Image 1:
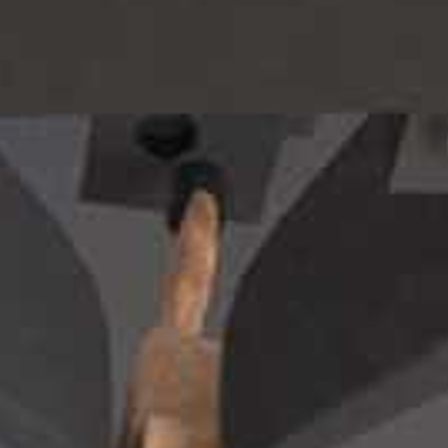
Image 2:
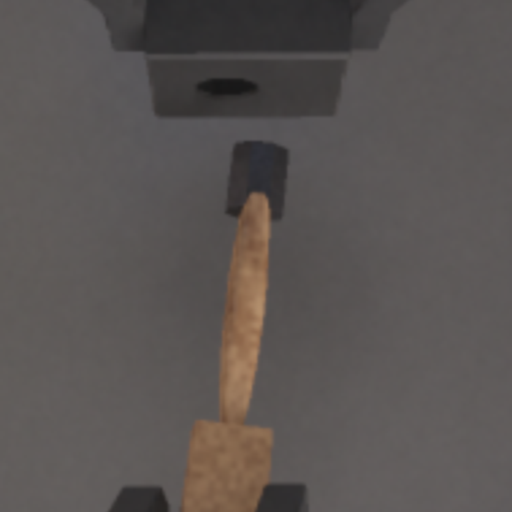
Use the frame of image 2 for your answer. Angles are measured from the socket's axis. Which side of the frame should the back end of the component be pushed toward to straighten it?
Right
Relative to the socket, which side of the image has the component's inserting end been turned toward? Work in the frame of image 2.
Right
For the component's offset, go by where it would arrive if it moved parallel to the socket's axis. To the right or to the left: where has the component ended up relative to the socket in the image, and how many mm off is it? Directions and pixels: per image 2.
To the right, 4.1 mm
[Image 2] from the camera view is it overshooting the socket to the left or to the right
to the right
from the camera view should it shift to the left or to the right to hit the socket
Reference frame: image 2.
to the left
